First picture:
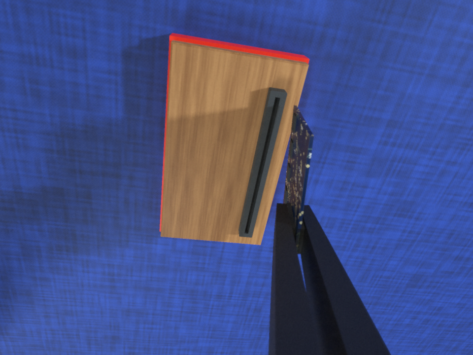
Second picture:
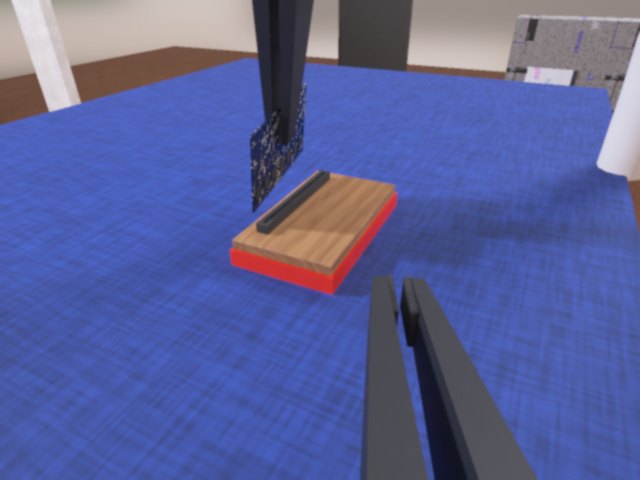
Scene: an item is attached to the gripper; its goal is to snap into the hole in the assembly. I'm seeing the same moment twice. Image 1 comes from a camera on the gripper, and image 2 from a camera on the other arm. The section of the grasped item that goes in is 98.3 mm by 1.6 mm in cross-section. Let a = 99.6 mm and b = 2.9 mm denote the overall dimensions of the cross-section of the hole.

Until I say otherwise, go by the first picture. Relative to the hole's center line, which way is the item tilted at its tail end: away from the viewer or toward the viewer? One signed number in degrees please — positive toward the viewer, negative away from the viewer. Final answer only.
8.7

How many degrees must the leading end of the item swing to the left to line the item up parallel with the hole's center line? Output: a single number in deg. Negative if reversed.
4.8

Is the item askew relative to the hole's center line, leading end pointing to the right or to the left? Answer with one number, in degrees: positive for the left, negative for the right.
-4.8

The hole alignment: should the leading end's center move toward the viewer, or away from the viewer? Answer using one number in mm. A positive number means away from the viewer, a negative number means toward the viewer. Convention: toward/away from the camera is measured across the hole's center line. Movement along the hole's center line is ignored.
-7.0

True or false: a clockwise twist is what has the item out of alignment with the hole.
False

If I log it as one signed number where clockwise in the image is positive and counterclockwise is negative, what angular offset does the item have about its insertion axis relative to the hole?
-7.3°

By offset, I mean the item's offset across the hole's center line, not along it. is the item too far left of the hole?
no

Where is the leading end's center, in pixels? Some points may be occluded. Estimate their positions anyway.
(286, 185)

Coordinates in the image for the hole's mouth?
(260, 174)

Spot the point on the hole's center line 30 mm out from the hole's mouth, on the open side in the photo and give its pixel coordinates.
(266, 200)

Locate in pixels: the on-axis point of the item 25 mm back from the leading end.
(289, 205)

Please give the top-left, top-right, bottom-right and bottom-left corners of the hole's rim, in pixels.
(274, 99), (279, 100), (248, 232), (244, 231)

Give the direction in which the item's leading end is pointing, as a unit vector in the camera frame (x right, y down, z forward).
[0.07, -0.40, 0.91]

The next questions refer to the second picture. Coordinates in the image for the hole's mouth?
(297, 194)

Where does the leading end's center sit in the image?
(280, 178)

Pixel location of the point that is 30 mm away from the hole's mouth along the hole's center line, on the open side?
(295, 159)

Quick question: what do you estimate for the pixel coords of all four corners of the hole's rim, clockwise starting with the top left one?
(262, 221), (321, 172), (324, 173), (266, 222)

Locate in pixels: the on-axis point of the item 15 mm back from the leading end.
(280, 162)

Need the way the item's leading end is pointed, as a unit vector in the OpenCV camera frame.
[-0.08, 0.76, 0.65]

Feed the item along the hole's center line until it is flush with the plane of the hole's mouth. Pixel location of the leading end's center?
(280, 191)

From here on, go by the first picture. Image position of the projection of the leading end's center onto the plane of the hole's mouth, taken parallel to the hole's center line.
(282, 176)

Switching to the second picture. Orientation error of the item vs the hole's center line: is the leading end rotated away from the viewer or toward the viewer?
away

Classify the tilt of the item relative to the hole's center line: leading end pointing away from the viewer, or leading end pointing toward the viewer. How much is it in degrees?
8.9 degrees away
